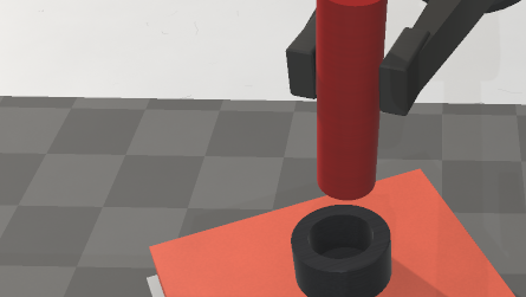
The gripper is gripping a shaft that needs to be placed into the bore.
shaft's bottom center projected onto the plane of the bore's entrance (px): x=351, y=244
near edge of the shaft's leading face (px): x=347, y=200
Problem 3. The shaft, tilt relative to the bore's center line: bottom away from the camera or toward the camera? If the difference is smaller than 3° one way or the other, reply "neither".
away
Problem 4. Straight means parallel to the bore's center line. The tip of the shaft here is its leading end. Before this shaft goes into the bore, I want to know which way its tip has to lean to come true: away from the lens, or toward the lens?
Toward the lens
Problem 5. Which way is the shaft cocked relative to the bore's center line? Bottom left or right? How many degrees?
4° left
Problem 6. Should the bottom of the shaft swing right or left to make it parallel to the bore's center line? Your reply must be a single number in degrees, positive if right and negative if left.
4
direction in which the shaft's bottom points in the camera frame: [-0.10, 0.66, 0.75]
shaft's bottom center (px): x=346, y=179
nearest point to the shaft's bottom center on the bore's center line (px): x=335, y=171
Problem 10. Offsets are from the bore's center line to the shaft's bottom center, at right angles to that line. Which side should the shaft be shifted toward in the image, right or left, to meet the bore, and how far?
Left, 3 mm
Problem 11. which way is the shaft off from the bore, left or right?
right
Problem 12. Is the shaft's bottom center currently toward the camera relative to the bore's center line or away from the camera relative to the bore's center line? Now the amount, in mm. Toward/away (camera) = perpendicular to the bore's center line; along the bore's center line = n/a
4 mm toward
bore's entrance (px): x=340, y=236
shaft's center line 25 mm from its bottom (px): x=348, y=111
